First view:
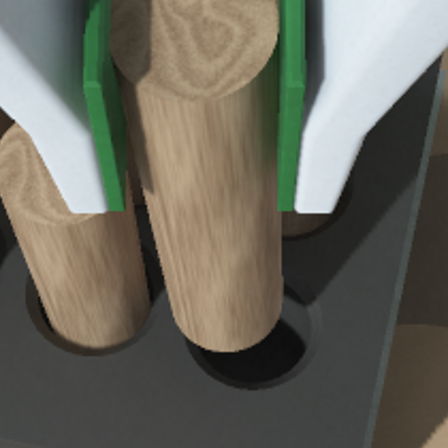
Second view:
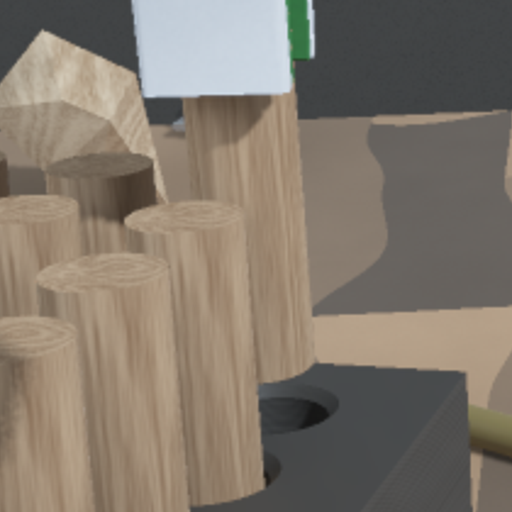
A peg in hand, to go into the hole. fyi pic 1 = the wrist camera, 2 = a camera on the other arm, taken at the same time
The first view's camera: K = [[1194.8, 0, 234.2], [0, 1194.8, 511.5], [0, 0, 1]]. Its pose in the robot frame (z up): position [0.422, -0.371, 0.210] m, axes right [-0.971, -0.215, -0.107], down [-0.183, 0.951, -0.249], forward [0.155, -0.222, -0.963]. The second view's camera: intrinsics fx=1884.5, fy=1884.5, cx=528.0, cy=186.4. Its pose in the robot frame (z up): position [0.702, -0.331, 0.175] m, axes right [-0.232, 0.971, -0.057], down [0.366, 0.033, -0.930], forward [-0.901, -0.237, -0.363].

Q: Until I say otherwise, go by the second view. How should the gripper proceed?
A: Tilt the peg's tail end 2° away from the camera, pivoting on its leading end. Shift the peg 1 mm right and 4 mm away from the camera. Then guide it straight in.

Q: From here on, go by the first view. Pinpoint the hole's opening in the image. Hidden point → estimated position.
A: [252, 323]

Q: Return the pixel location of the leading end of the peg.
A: [226, 299]

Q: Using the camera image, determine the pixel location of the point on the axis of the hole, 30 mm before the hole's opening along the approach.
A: [256, 238]

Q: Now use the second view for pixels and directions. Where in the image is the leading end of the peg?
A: [261, 362]

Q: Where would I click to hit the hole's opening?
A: [269, 408]

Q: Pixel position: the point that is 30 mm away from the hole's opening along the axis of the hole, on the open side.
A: [256, 228]

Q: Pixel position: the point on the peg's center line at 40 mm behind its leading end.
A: [240, 115]

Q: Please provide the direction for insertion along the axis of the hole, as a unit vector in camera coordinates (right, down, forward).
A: [0.03, 0.96, 0.26]

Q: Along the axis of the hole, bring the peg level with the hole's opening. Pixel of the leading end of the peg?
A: [265, 418]

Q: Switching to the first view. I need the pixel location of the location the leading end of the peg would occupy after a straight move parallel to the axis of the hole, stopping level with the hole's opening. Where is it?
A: [227, 323]

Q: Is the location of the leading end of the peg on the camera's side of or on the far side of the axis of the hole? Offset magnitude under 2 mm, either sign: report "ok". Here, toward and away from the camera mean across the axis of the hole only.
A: ok
